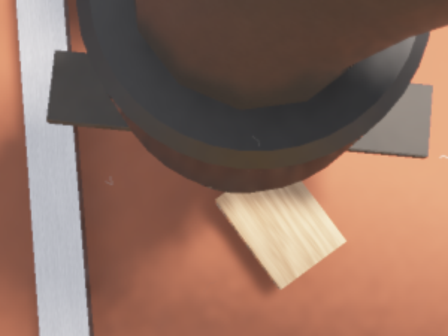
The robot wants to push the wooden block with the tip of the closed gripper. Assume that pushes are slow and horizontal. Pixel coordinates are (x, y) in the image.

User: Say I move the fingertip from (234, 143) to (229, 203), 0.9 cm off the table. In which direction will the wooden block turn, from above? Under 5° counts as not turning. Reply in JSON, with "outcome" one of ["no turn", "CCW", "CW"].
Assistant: {"outcome": "CCW"}
